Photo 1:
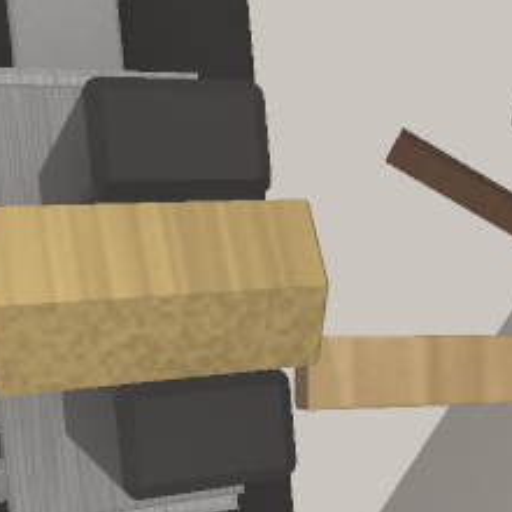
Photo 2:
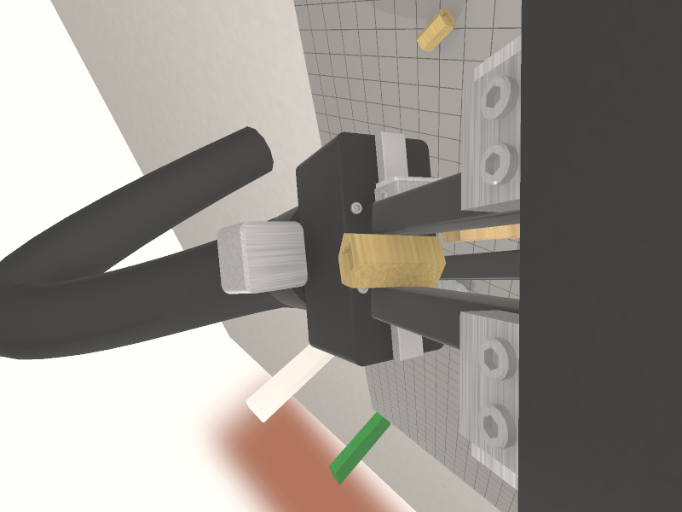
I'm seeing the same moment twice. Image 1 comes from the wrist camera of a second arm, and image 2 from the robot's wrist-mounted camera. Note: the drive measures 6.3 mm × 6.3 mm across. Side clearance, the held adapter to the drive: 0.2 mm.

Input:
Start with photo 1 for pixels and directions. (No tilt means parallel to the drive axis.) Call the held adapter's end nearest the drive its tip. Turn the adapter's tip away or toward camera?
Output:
toward

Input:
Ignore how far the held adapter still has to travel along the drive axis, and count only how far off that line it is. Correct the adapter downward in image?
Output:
Yes

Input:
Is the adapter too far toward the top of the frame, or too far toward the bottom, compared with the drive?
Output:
Too far toward the top

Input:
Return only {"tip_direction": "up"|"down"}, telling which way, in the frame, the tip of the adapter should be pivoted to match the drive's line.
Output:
{"tip_direction": "down"}

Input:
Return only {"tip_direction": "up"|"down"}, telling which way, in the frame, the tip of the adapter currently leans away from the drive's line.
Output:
{"tip_direction": "up"}

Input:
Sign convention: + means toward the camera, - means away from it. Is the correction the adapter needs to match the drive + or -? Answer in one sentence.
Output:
The correction is -.
